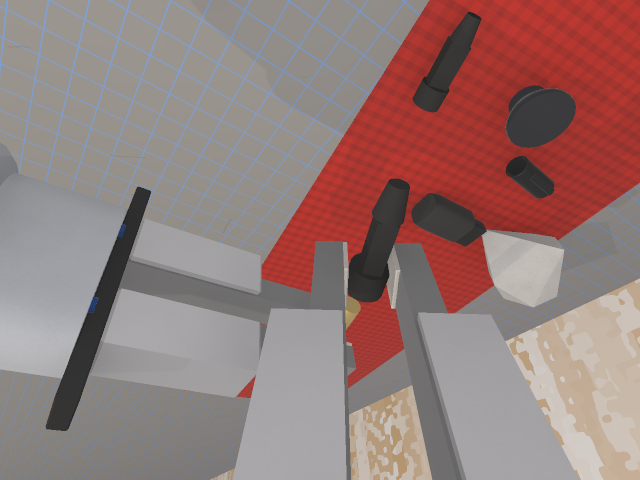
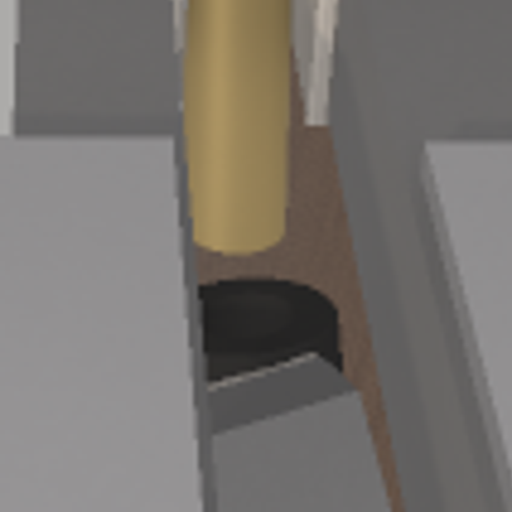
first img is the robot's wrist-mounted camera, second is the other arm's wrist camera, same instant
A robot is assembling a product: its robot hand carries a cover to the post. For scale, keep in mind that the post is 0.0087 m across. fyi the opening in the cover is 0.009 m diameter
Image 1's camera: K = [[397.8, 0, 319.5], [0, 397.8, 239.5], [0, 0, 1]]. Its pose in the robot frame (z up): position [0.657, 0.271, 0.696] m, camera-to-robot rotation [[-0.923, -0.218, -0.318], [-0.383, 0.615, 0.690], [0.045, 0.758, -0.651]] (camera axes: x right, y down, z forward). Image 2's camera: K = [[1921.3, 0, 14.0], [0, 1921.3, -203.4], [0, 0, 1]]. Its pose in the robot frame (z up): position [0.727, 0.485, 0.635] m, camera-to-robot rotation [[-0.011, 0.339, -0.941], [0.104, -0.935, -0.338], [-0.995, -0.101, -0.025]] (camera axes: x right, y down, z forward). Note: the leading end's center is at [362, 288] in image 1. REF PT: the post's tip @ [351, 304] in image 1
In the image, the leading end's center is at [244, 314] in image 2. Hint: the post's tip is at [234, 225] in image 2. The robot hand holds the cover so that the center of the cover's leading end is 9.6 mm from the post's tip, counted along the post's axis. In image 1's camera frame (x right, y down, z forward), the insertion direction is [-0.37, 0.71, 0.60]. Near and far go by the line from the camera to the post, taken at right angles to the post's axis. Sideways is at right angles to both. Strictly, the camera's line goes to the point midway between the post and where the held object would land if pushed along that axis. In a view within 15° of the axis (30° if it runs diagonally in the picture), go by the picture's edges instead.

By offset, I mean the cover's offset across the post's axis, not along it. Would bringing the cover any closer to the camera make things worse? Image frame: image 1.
No
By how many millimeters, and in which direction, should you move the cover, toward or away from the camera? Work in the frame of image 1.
1.5 mm toward the camera
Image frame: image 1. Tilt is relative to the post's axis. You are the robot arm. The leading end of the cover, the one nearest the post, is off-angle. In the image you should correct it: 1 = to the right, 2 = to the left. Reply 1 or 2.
2
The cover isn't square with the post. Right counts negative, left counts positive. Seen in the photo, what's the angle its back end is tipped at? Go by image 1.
12°
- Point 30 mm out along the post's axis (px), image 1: [385, 256]
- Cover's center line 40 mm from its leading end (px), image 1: [391, 206]
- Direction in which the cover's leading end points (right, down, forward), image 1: [-0.19, 0.79, 0.58]
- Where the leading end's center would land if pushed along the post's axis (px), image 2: [246, 219]
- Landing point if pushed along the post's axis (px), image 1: [352, 303]
